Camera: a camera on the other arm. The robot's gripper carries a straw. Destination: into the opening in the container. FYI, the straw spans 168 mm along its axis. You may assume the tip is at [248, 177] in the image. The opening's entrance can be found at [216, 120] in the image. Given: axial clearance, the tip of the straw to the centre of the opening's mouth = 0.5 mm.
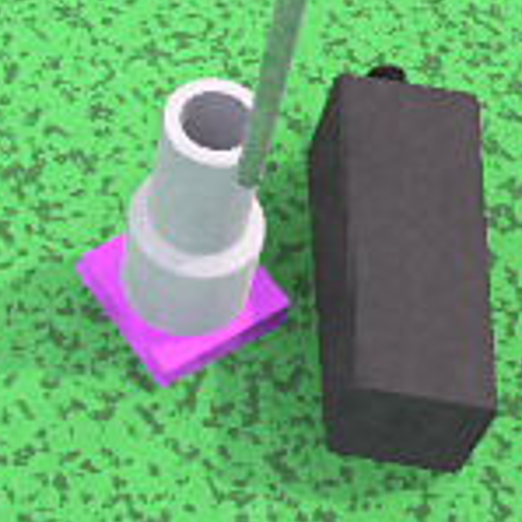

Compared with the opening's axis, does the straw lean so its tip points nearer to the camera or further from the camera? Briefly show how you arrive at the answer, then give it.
If it were straight, the straw would be seen about 36° from end-on
It's seen about 32° from end-on
Its tail end leans 36 - 32 = 4° nearer to the camera, so its tip points further from the camera
So: further

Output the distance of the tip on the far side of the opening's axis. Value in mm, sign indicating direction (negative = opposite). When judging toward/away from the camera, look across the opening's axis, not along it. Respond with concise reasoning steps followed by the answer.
Tip at [248, 177], opening at [216, 120]
Gap along the axis ≈ 0.5 mm
Pushed straight in, it lands at [247, 178]
Its miss has a component of 49.5 px nearer to the camera
Scale that way ≈ 4.34 px/mm
Offset = 49.5 / 4.34 = 11.4 mm
So: -11.4

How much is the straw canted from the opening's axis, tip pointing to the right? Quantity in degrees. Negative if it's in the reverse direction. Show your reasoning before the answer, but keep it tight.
Tip at [248, 177]
30 mm back along its center line: [271, 83]
If it were straight, that would be at [273, 74]
The difference has a component of 0.0 px to the right
At about 6.19 px/mm, that's 0.0 / 6.19 = 0.0 mm
Its tail end leans asin(0.0 / 30) = 0° that way
So: 0
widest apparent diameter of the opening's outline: 76 px
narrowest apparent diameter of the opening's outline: 59 px
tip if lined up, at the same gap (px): [216, 118]
